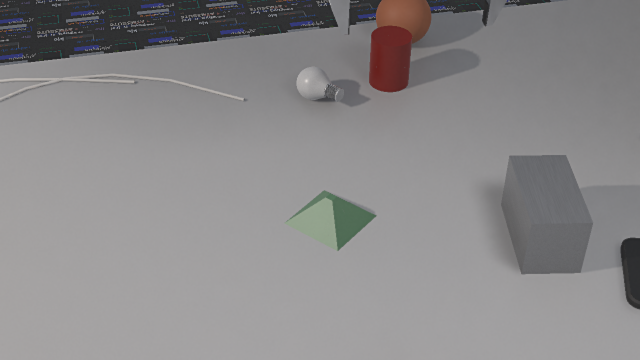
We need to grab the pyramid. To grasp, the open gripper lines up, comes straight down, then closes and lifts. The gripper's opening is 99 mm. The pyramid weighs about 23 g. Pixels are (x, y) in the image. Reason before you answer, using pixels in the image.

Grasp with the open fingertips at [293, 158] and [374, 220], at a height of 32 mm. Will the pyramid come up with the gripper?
Way in: clear.
Between the pads: nothing. They close 8 mm short of it.
Answer: No.
